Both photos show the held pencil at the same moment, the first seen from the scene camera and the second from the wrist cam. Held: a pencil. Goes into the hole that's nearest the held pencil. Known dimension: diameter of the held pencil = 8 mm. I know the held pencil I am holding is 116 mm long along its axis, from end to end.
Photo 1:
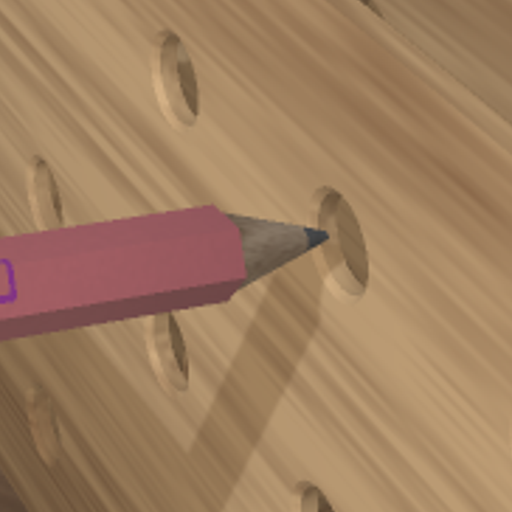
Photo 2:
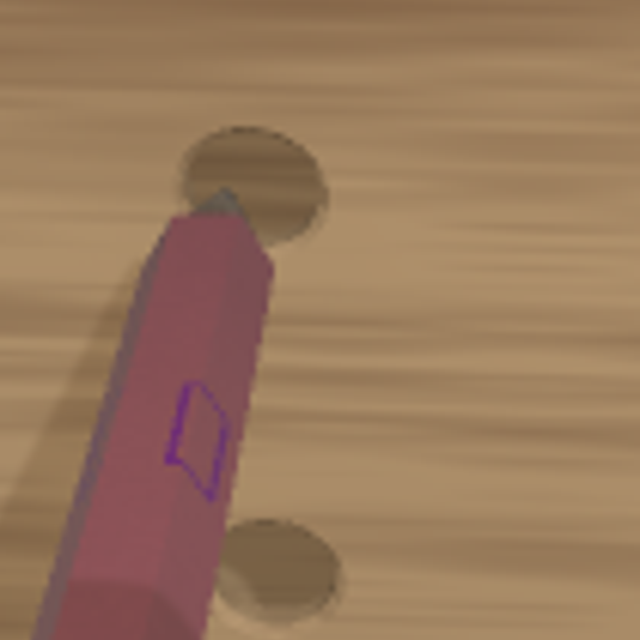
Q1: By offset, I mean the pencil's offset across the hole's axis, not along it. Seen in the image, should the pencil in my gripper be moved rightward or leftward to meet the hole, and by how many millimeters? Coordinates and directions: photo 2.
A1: Rightward, 1.5 mm
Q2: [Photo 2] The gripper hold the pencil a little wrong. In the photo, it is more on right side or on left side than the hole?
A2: Left side
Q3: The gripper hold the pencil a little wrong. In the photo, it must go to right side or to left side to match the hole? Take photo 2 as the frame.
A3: Right side
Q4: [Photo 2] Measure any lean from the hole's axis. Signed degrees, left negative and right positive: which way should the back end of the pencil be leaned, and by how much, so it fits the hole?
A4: -2°
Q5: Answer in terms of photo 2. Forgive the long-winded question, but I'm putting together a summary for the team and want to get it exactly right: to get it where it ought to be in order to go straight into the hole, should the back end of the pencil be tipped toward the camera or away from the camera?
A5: Away
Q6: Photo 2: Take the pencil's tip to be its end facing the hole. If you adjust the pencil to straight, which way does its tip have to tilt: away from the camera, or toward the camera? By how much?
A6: Toward the camera, 7 degrees
